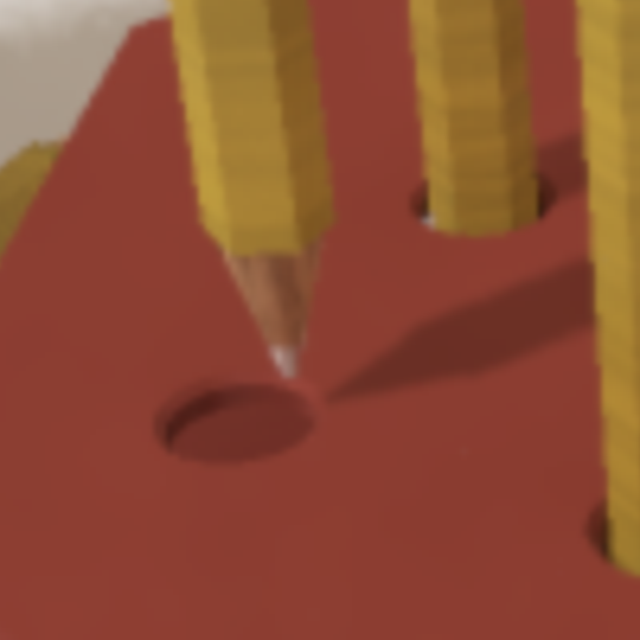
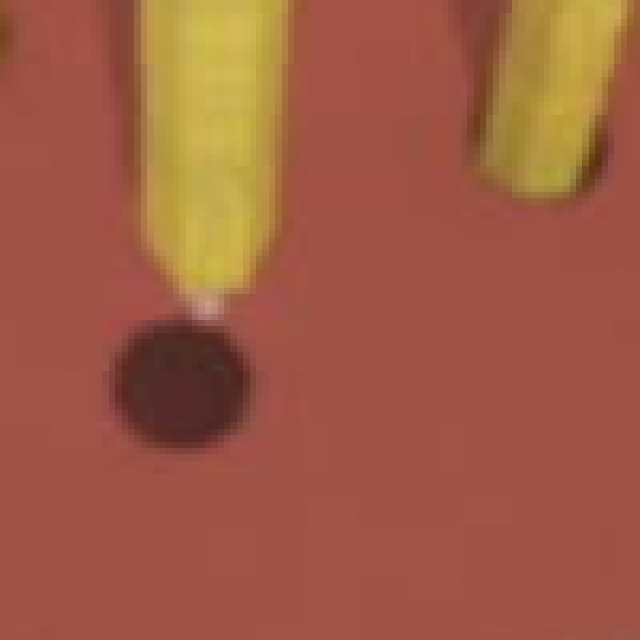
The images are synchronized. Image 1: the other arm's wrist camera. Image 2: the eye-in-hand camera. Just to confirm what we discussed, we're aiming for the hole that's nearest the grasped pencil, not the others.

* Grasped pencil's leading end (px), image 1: (290, 375)
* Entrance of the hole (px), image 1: (240, 415)
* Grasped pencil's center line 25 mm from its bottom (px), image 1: (250, 87)
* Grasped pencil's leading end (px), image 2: (206, 311)
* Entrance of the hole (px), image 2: (181, 374)
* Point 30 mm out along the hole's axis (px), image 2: (182, 203)
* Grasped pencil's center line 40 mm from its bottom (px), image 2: (213, 59)
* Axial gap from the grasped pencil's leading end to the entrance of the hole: 4 mm
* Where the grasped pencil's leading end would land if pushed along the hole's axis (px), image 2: (206, 330)
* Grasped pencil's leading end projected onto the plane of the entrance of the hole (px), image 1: (296, 413)
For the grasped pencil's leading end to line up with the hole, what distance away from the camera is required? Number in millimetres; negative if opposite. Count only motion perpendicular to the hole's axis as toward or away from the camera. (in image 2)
-4
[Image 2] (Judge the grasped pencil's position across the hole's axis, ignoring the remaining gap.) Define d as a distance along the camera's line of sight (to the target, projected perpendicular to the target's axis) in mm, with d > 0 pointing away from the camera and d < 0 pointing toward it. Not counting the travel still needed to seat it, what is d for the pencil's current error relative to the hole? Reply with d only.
4
